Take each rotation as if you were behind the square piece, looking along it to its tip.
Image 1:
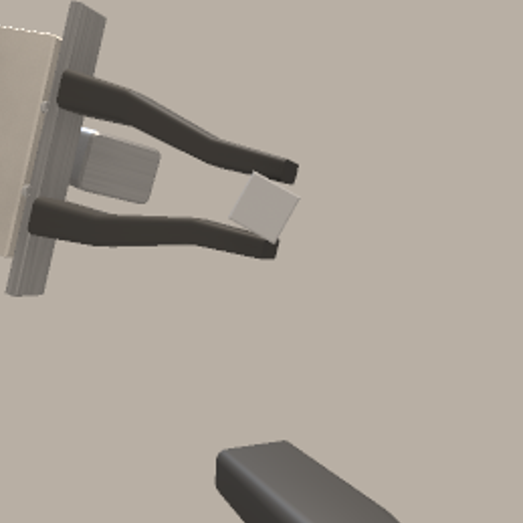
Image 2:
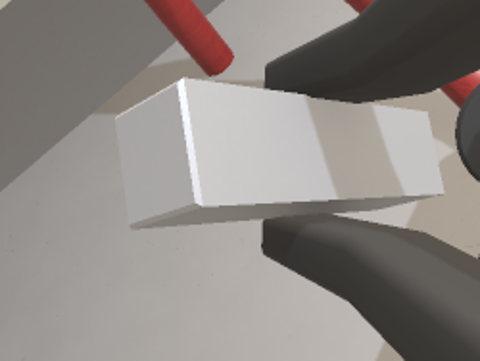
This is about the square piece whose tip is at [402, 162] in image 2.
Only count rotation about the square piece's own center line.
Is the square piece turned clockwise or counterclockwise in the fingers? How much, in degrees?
Counterclockwise, 15°

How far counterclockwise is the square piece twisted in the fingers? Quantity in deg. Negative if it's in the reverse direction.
15
